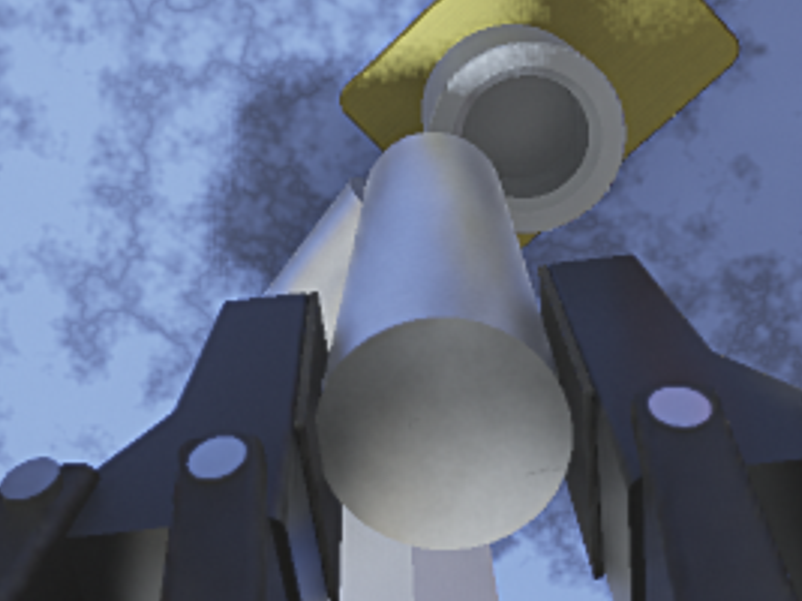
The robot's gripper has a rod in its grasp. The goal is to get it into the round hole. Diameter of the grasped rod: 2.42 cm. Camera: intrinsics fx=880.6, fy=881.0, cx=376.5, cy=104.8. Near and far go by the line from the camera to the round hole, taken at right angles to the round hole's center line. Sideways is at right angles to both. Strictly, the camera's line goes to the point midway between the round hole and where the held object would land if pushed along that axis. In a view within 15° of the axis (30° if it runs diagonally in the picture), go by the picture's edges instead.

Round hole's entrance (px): (527, 140)
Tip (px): (433, 198)
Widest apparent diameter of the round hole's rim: 130 px
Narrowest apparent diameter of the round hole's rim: 123 px
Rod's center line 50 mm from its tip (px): (438, 324)
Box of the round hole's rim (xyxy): [462, 77, 591, 201]
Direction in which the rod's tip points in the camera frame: [0.05, -0.20, 0.98]
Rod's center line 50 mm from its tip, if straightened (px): (457, 335)
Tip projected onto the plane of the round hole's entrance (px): (429, 175)
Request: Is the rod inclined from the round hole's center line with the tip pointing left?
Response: No
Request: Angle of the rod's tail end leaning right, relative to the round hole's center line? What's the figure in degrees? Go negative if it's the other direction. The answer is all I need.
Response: -2
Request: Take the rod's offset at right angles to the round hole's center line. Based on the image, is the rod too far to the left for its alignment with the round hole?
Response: Yes
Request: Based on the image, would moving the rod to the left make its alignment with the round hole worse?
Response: Yes
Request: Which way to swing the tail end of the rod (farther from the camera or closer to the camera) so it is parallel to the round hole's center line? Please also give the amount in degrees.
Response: Farther, 2°
